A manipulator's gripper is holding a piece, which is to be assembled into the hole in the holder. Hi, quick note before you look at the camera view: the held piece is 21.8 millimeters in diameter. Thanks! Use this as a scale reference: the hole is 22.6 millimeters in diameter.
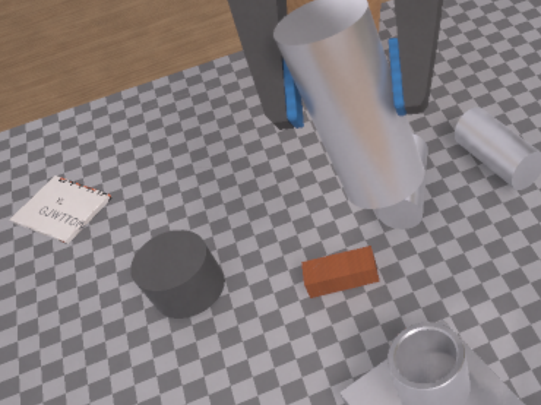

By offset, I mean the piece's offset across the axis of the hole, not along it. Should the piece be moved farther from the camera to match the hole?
No
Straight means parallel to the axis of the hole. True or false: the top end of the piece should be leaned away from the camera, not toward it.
False
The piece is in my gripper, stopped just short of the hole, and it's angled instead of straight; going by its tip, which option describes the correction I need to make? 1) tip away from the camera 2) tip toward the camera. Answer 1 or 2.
1
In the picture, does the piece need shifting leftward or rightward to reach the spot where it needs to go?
It needs shifting leftward.
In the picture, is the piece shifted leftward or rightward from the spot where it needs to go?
It's shifted rightward.
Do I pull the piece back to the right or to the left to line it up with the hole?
left
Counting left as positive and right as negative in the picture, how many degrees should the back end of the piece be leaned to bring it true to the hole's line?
-6.4°
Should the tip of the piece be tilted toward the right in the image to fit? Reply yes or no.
no
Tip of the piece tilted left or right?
Right
